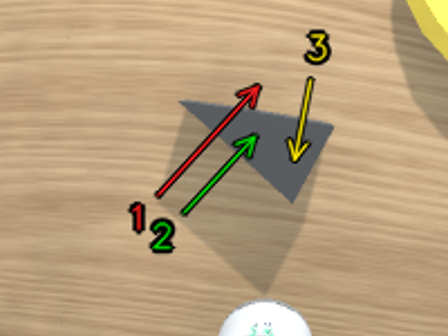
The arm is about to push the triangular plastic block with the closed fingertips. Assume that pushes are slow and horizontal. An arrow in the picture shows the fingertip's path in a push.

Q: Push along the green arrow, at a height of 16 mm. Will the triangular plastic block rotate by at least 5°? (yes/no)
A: yes
